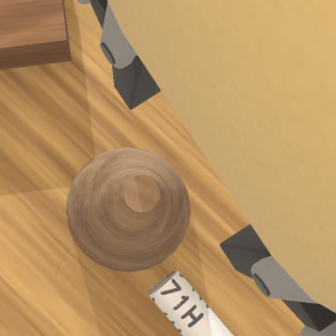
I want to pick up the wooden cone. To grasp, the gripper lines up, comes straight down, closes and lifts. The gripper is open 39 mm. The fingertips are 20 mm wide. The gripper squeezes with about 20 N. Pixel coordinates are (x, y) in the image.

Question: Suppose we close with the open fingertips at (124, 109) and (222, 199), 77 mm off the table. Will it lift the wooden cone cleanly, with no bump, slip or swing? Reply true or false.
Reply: false
